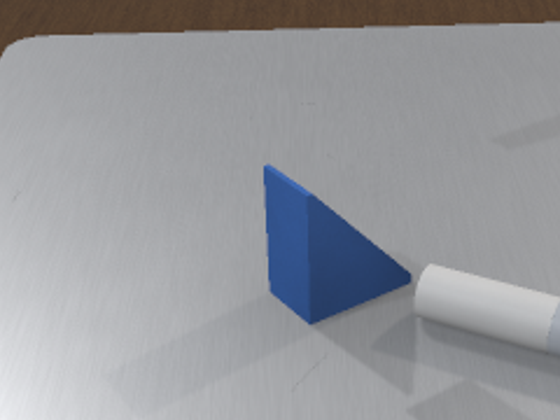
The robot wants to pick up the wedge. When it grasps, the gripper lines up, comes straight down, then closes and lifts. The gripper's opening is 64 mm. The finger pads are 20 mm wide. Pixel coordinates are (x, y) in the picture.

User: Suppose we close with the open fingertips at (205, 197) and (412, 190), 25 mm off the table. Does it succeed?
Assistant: No
